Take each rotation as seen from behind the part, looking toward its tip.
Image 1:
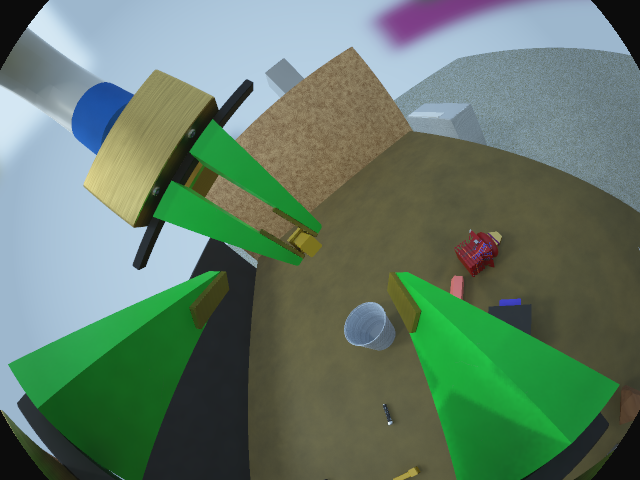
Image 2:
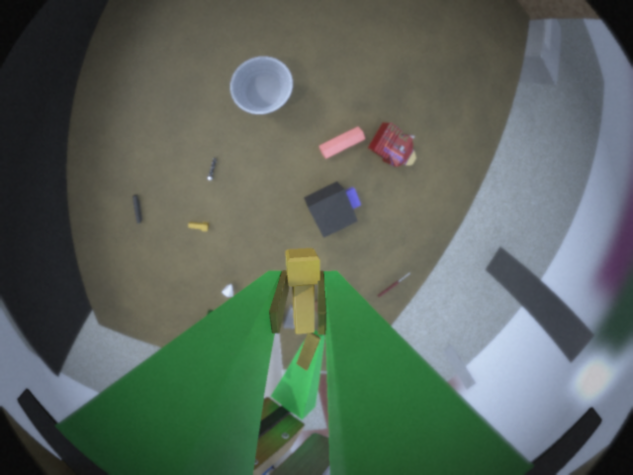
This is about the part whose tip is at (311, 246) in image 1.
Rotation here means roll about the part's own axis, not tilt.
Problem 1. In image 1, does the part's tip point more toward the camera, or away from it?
toward
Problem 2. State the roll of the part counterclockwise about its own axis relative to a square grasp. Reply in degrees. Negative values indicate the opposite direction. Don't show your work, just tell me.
10.9
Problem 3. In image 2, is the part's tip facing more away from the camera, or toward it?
away
